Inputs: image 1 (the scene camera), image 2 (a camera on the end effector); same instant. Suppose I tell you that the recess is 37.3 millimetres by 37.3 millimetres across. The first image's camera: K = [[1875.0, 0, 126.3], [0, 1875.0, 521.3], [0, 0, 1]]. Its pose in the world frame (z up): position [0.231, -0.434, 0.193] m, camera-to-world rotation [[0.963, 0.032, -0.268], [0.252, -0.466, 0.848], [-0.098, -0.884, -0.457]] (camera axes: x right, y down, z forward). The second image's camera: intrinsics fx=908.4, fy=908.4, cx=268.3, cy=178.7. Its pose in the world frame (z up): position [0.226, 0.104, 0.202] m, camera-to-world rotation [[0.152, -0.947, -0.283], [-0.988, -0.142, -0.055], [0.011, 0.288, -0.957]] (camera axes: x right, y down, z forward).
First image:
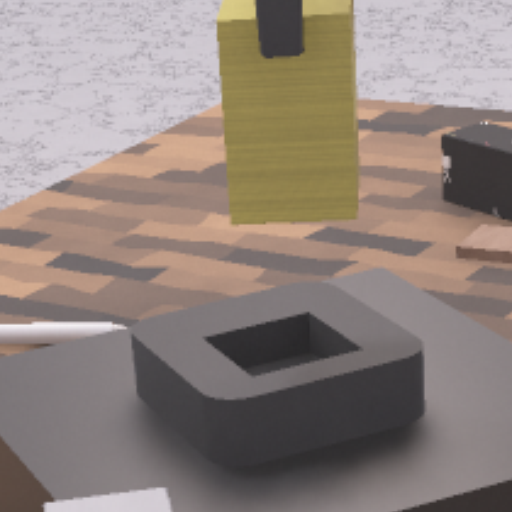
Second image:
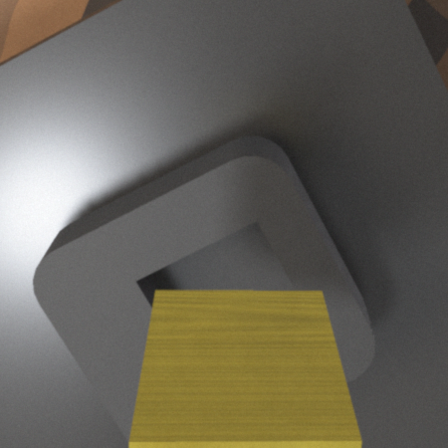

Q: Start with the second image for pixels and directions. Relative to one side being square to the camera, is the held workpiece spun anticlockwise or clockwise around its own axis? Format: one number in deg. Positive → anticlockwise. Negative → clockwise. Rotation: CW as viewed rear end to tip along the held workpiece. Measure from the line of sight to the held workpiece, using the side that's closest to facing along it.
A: -3

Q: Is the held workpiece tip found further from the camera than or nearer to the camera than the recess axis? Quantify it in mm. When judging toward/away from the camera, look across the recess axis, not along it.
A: 7.7 mm nearer

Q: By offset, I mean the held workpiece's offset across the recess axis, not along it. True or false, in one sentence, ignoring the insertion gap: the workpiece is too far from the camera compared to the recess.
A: False, it is not too far from the camera.

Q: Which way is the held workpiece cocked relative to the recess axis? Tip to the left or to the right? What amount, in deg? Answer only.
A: 2° left

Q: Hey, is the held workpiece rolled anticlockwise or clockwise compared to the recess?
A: Clockwise

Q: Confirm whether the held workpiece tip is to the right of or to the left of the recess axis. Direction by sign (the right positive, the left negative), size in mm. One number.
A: 3.2

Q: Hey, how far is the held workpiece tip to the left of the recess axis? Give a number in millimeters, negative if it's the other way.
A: -3.2

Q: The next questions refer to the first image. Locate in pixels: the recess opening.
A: (281, 343)

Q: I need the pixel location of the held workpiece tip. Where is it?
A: (296, 200)

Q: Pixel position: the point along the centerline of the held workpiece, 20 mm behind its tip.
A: (293, 134)

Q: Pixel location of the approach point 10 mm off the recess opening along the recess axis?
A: (279, 313)

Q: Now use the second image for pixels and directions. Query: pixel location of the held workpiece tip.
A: (237, 365)

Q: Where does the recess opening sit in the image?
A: (228, 307)

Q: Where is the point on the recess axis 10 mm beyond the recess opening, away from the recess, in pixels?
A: (227, 323)

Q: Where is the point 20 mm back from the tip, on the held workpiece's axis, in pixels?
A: (239, 412)

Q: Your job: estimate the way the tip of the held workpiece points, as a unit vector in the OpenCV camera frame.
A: [-0.05, -0.28, 0.96]

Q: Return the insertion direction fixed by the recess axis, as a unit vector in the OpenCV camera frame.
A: [-0.01, -0.29, 0.96]

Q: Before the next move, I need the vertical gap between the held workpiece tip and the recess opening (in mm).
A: 46.8

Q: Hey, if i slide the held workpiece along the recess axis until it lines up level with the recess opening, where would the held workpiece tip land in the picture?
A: (241, 282)

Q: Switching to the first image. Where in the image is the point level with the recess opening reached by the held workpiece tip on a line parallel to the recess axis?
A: (305, 346)
